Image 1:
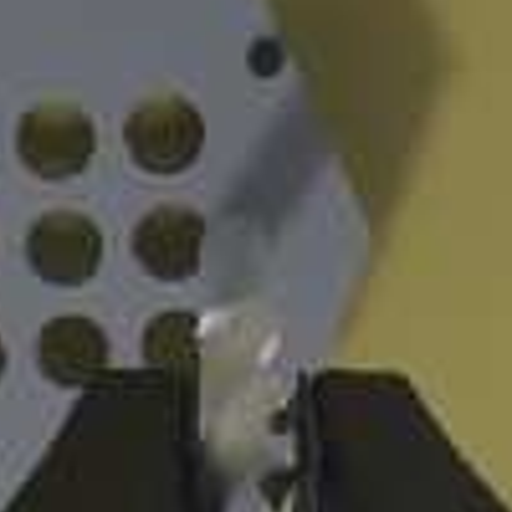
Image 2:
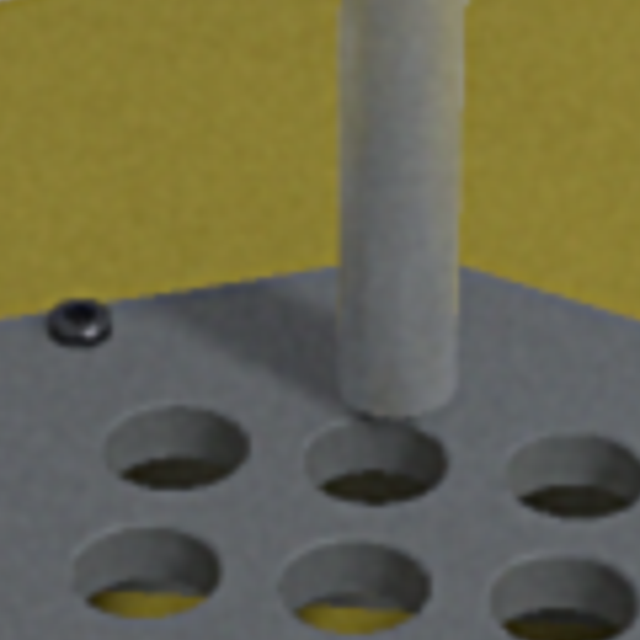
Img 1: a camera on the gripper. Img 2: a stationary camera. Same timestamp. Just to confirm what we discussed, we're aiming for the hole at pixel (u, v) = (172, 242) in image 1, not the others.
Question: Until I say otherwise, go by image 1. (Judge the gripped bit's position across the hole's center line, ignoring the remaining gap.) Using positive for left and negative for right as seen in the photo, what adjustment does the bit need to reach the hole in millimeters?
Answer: +9.4 mm
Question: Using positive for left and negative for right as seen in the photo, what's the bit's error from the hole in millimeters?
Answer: -9.4 mm
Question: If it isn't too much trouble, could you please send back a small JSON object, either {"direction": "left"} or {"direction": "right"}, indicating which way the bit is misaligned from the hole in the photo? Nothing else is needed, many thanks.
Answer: {"direction": "right"}
